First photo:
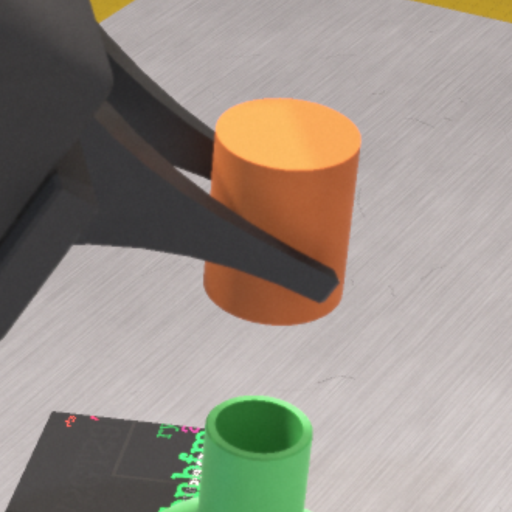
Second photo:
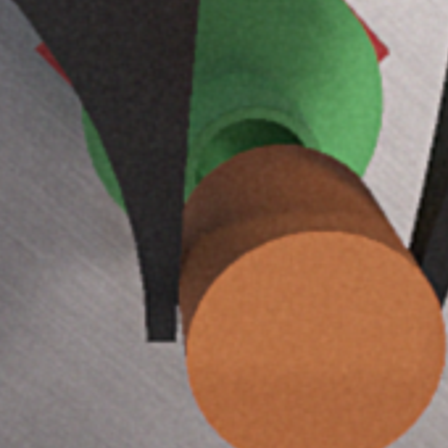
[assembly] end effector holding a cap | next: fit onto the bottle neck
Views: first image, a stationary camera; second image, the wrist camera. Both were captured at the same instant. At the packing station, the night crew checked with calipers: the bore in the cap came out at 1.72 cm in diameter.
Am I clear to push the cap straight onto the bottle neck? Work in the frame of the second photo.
Yes. It's lined up and straight, so guide it straight on.
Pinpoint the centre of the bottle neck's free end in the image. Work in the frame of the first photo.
(259, 426)
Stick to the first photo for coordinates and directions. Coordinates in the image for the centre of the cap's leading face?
(272, 287)
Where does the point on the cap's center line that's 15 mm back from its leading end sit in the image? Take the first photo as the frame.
(281, 198)
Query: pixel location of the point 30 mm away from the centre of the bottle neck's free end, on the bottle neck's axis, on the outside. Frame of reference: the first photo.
(276, 257)
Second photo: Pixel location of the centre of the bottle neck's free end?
(254, 176)
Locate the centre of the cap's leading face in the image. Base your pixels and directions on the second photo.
(278, 247)
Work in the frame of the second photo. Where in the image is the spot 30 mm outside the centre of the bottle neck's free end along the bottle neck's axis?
(284, 267)
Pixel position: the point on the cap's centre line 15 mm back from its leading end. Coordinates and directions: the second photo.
(298, 305)
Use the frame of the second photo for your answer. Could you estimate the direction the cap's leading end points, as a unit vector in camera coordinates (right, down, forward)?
[-0.01, -0.39, 0.92]
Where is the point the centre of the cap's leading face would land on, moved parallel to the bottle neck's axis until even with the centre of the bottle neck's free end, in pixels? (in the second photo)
(254, 175)
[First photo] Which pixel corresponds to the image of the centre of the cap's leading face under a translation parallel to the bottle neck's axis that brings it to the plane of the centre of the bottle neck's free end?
(258, 426)
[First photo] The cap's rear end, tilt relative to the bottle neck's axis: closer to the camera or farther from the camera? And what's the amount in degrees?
0 degrees
